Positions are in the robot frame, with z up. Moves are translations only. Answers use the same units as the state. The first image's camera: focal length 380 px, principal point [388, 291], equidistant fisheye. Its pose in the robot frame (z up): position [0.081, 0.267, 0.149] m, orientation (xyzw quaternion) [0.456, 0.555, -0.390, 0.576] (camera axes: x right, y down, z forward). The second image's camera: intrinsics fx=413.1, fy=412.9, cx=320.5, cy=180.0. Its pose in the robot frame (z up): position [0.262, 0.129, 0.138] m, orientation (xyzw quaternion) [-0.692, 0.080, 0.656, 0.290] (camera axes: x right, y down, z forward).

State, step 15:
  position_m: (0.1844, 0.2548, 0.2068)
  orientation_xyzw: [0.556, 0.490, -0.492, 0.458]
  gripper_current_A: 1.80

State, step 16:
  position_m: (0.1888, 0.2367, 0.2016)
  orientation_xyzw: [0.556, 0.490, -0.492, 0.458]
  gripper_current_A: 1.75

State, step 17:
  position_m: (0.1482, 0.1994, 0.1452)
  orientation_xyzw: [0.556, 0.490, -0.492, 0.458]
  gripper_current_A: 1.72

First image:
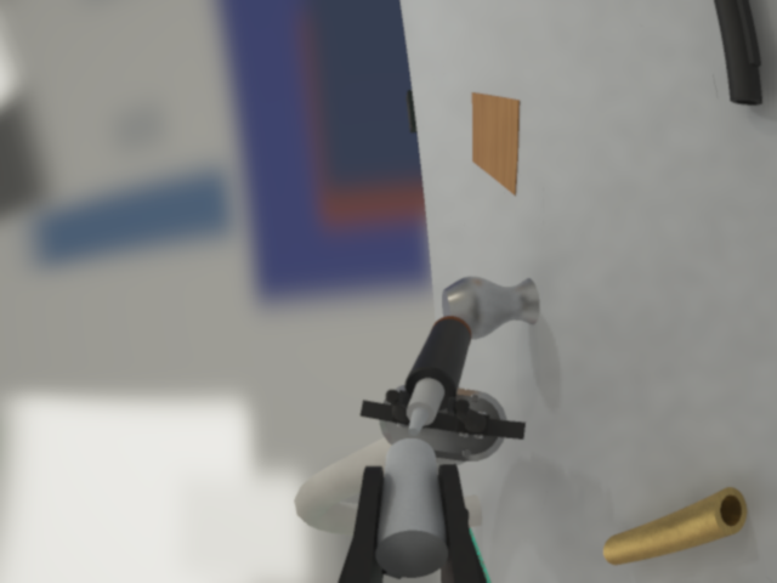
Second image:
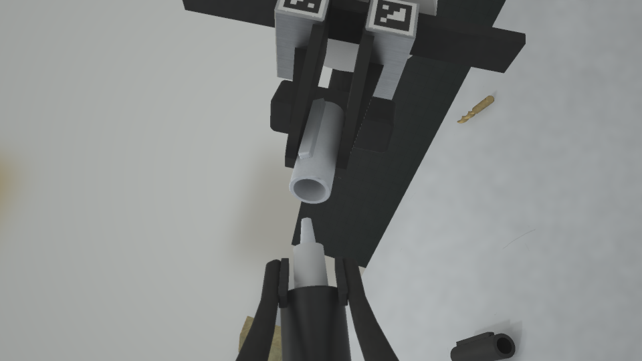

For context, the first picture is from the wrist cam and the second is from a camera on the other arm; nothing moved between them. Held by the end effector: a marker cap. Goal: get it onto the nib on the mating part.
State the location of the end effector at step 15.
(0.1844, 0.2548, 0.2068)

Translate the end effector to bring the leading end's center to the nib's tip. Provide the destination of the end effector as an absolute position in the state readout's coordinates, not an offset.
(0.1457, 0.1908, 0.1434)

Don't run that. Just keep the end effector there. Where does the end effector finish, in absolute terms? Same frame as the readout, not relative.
(0.1482, 0.1994, 0.1452)
